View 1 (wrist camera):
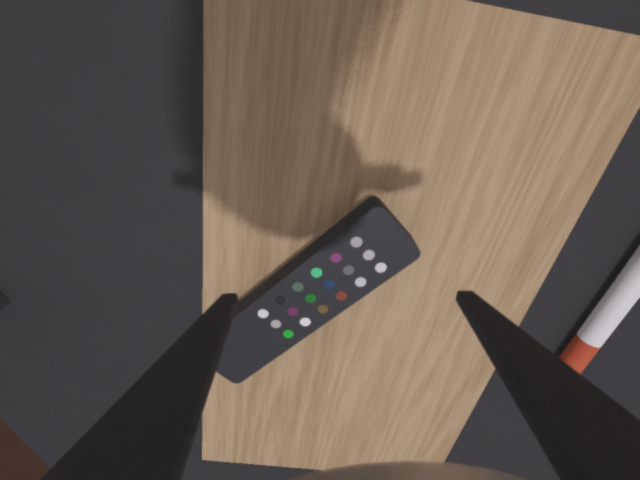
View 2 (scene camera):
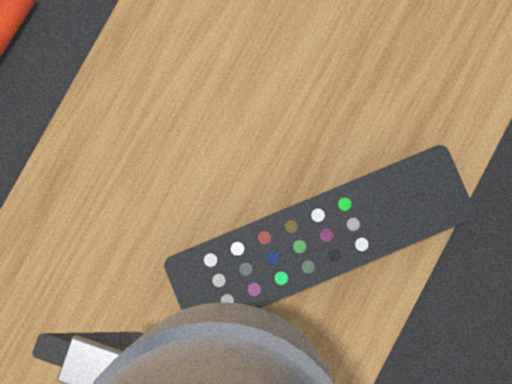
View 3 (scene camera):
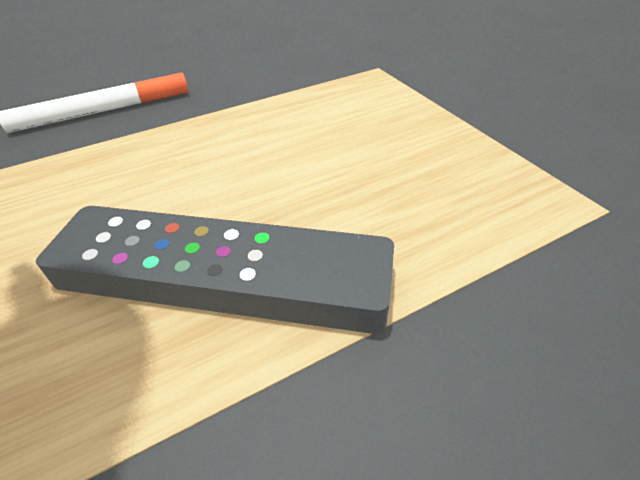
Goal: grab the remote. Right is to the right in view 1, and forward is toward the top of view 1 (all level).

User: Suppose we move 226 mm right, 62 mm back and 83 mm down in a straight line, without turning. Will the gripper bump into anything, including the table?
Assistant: No
